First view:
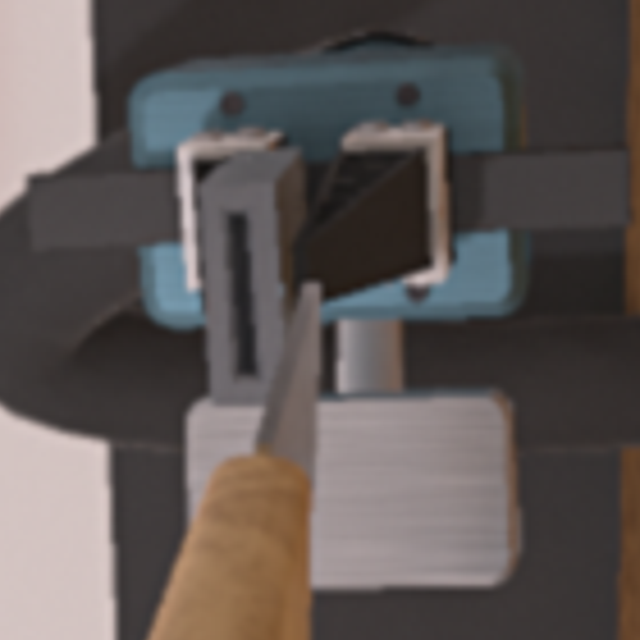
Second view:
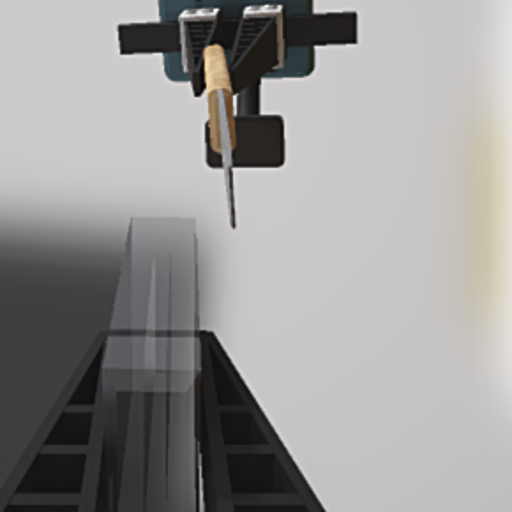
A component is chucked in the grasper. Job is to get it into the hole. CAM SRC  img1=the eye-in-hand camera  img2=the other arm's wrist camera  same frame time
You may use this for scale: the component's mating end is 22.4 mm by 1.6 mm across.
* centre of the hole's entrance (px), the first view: [242, 296]
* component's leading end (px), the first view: [315, 365]
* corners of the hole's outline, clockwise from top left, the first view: [227, 213], [246, 212], [257, 378], [238, 379]
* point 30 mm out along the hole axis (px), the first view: [215, 338]
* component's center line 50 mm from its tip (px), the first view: [272, 533]
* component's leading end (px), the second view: [232, 198]
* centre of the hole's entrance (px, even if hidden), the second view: [163, 305]
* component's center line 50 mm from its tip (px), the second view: [223, 132]
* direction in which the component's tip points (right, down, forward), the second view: [-0.04, 0.28, -0.96]
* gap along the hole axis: 63.0 mm
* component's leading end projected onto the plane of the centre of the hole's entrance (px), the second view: [253, 323]
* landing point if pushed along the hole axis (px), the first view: [351, 270]

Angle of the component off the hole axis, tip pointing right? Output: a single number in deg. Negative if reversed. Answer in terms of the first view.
0

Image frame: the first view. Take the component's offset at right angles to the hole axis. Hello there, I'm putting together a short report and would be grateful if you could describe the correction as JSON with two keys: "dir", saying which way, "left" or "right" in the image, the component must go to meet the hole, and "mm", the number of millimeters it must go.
{"dir": "left", "mm": 15.2}

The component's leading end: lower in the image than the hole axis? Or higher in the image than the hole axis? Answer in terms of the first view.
higher

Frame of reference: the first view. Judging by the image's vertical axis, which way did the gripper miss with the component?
Up

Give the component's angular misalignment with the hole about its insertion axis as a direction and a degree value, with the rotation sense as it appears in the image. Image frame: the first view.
clockwise 5 deg

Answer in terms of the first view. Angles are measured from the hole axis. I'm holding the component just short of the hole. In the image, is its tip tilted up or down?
Up

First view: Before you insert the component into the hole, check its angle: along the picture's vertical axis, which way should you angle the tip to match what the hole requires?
Down

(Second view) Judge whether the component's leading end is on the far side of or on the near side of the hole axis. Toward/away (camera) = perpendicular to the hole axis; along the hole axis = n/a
far side

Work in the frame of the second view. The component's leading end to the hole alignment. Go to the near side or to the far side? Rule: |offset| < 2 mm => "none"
near side

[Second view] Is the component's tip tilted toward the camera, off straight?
No.

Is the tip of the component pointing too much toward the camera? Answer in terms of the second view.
No
